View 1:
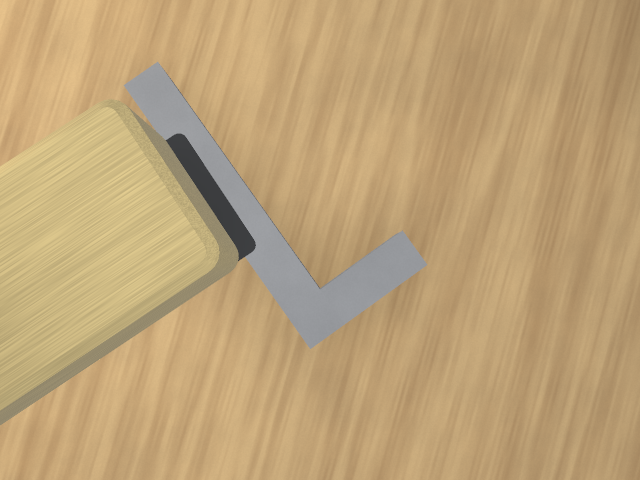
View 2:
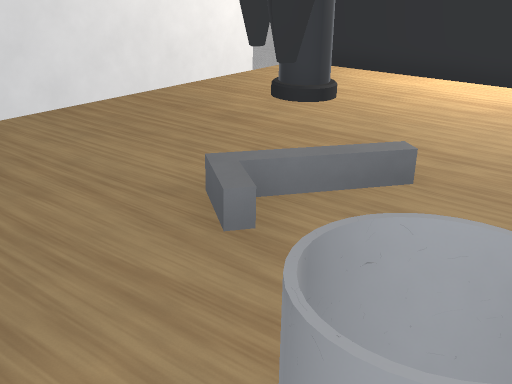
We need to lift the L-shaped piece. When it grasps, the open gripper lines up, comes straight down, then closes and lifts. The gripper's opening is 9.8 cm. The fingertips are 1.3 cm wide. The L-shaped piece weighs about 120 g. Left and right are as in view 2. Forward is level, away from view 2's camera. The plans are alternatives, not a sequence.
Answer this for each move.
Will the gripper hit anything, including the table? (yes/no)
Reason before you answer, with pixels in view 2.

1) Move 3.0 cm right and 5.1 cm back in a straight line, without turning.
Path of the gripper's tip: (270, 53) to (311, 63)
Height above the table: 9.3 cm to 9.3 cm
Nothing is in the way.
Answer: no

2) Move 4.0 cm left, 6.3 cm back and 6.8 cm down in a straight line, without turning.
Path of the gripper's tip: (270, 53) to (218, 155)
Height above the table: 9.3 cm to 2.4 cm
After 9.3 cm, a finger hits the L-shaped piece at (240, 168).
Answer: yes

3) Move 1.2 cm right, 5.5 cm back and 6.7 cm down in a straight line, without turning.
Path of the gripper's tip: (270, 53) to (285, 152)
Height above the table: 9.3 cm to 2.5 cm
Nothing is in the way.
Answer: no
